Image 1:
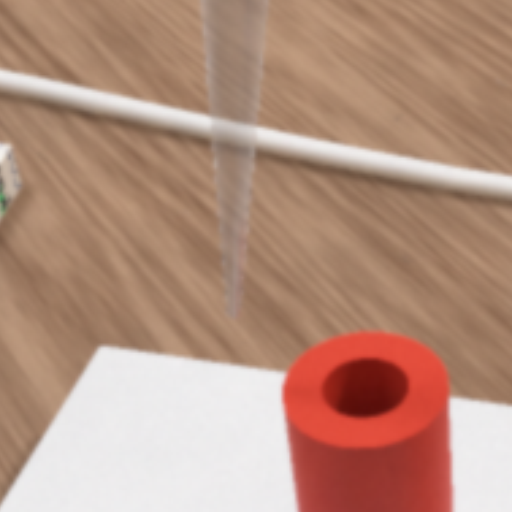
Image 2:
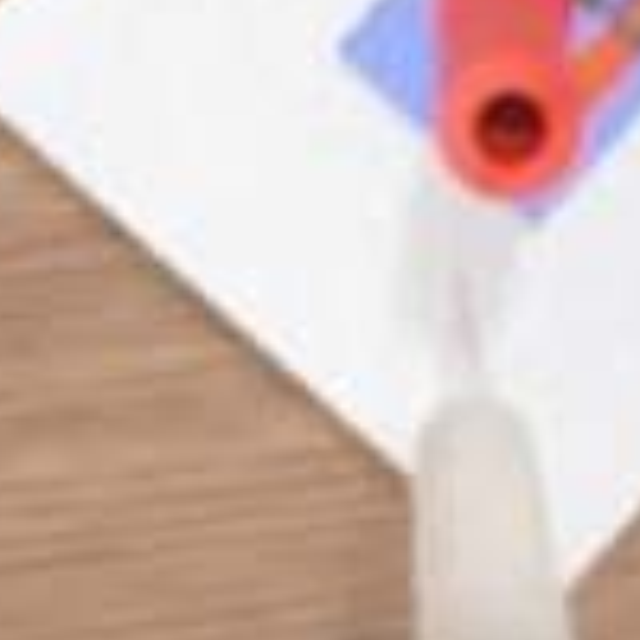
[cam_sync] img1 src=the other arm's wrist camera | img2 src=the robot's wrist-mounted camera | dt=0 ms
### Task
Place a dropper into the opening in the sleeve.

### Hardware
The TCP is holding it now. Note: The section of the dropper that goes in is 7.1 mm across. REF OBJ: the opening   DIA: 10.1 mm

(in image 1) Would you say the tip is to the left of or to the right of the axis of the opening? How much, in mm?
14 mm left

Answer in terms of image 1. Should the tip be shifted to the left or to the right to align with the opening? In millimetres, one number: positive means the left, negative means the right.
-14

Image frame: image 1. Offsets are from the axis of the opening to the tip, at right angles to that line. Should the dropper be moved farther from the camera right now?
No

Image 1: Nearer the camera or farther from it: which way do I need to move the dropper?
Nearer the camera.

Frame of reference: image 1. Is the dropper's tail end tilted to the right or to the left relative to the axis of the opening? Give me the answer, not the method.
Right
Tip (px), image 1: (233,314)
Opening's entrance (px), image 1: (365,387)
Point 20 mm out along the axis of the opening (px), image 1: (353,249)
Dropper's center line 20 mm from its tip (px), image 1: (233,166)
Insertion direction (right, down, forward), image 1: [0.01, 0.78, 0.63]
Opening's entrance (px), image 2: (510,128)
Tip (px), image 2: (451,261)
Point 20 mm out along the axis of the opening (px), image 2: (514,196)
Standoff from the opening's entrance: 11 mm
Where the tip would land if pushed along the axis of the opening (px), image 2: (452,221)
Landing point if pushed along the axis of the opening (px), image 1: (244,384)

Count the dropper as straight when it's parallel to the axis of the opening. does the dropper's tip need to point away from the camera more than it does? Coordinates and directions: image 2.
no

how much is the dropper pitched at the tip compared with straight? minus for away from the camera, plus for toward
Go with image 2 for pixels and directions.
-6°
